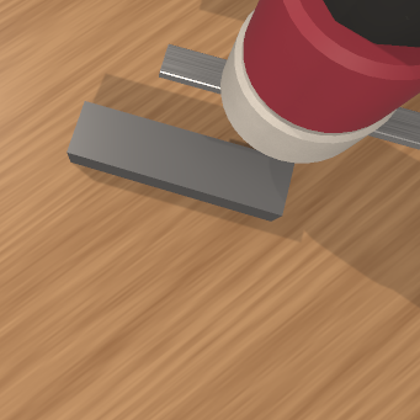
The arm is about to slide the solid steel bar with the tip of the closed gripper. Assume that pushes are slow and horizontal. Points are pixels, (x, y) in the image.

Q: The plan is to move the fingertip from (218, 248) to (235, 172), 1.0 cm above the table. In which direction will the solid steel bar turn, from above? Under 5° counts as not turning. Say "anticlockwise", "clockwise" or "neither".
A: anticlockwise
